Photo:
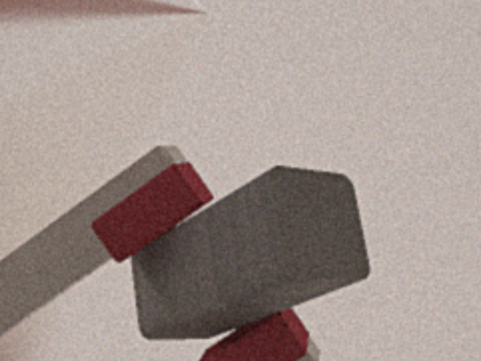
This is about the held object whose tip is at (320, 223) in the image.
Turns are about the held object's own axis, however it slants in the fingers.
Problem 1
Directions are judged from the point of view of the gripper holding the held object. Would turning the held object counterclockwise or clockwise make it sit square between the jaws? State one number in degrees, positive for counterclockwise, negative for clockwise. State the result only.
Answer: -31
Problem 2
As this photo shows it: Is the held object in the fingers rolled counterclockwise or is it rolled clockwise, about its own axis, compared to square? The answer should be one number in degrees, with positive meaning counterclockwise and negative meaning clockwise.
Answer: -31
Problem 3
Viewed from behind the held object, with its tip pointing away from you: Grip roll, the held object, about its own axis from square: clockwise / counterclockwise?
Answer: Counterclockwise
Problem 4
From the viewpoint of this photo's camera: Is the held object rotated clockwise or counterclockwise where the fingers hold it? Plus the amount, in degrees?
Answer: Clockwise, 31°
